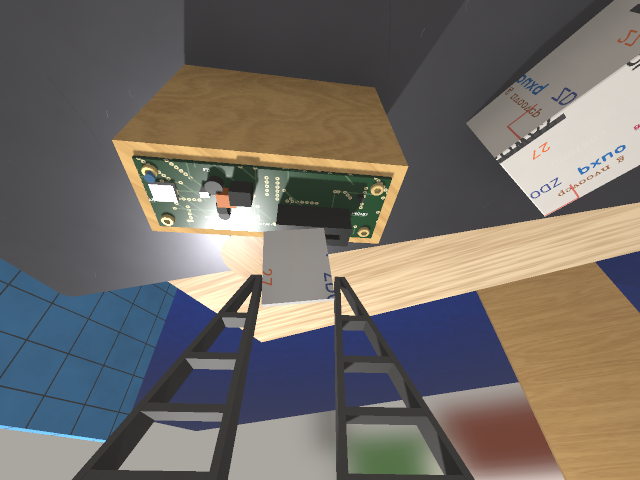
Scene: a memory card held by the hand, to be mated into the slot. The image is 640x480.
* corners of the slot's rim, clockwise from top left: (286, 232), (340, 235), (339, 239), (285, 236)
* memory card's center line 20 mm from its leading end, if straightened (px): (292, 271)
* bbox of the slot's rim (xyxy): [285, 232, 340, 239]
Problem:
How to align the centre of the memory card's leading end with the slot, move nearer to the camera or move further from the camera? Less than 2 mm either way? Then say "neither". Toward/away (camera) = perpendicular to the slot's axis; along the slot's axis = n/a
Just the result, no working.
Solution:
further
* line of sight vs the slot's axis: 47°
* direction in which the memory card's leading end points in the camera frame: [-0.12, -0.75, 0.65]
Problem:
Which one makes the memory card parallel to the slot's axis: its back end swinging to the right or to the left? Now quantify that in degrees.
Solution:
5° left
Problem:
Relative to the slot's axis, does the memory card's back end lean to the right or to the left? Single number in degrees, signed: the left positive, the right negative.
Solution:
-5
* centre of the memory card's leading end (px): (294, 231)
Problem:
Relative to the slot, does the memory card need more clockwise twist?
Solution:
Yes.
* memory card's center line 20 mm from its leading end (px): (296, 272)
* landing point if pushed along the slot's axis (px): (294, 216)
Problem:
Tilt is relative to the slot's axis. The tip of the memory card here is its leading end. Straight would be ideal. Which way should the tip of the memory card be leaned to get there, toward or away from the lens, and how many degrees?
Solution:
Away from the lens, 2°
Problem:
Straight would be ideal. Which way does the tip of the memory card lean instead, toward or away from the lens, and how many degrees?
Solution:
Toward the lens, 2°
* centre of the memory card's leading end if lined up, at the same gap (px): (313, 250)
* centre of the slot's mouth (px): (313, 236)
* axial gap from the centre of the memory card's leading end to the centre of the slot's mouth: 9 mm
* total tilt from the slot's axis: 5°
